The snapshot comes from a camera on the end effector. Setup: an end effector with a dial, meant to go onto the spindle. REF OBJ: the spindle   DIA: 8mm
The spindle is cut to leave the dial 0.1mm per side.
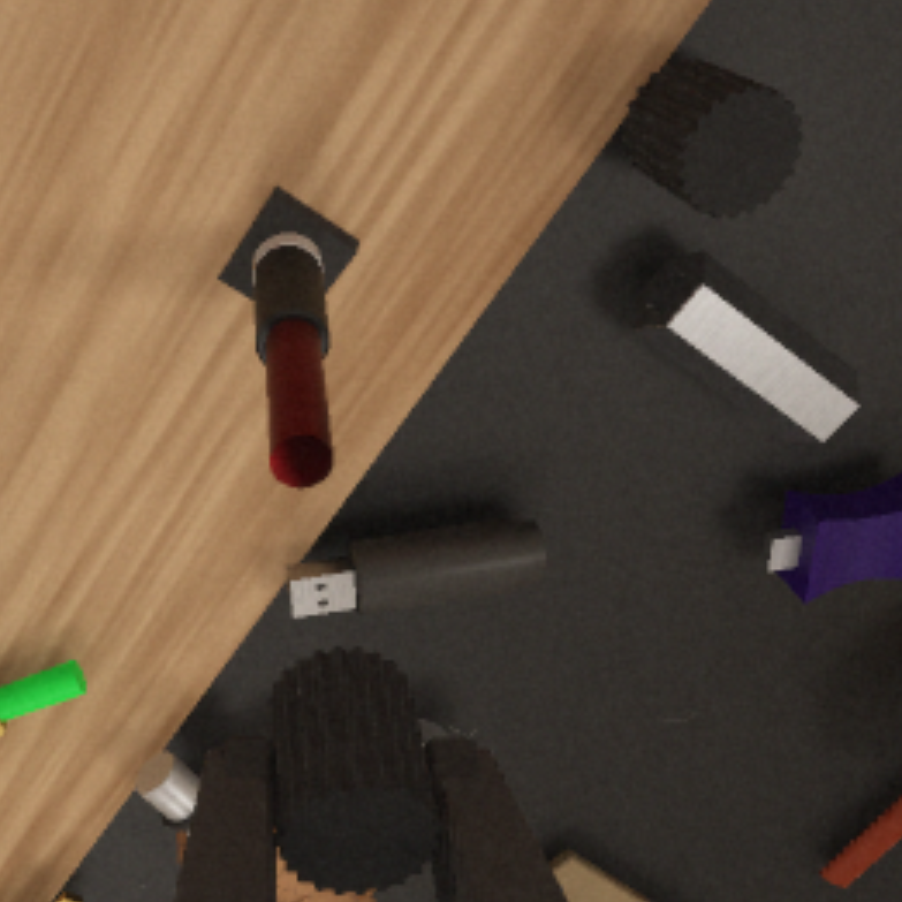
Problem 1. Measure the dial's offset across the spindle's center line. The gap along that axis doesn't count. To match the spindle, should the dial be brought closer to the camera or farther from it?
Closer
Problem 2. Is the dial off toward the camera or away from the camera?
away from the camera
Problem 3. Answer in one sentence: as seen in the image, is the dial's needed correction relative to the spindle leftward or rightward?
Its needed correction is leftward.
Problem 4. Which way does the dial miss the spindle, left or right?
right
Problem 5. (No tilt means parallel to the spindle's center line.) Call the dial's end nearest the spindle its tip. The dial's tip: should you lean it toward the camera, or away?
toward
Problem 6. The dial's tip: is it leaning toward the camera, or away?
away
